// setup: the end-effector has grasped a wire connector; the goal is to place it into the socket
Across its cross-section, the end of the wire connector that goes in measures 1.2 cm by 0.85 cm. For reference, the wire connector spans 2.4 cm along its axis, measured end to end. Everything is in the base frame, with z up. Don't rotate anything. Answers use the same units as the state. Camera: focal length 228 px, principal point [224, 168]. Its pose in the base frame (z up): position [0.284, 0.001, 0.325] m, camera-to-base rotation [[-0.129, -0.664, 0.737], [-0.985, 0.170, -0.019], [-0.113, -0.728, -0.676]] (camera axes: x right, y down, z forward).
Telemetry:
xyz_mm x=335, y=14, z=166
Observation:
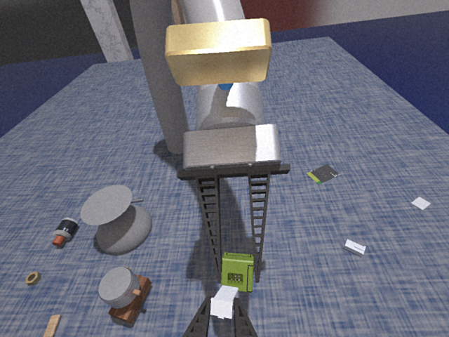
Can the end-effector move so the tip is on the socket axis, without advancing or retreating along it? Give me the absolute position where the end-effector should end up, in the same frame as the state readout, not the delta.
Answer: x=333, y=13, z=164

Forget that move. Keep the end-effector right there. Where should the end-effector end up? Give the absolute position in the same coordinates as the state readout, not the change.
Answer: x=335, y=14, z=166
